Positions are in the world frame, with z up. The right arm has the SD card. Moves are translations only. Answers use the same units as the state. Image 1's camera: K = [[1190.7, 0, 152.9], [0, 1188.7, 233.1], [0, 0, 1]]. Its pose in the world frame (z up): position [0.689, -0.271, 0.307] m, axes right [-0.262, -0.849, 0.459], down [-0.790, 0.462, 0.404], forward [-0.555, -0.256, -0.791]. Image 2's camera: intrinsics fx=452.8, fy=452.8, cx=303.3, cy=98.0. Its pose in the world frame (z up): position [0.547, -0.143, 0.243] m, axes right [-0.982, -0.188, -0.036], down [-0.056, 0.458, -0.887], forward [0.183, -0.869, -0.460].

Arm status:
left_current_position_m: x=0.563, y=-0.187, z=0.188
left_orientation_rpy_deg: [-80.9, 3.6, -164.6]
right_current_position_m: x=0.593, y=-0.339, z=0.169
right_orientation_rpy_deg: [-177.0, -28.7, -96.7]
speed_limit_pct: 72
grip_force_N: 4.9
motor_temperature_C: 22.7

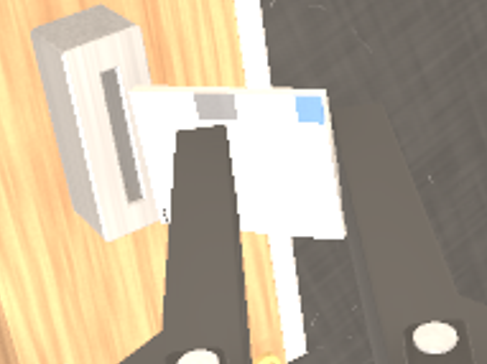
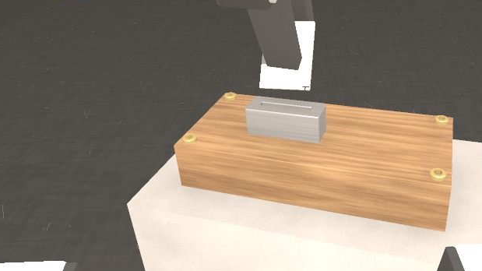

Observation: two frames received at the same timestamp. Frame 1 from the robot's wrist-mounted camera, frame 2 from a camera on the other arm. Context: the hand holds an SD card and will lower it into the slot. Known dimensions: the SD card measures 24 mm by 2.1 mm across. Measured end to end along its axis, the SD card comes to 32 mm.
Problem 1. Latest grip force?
4.9 N
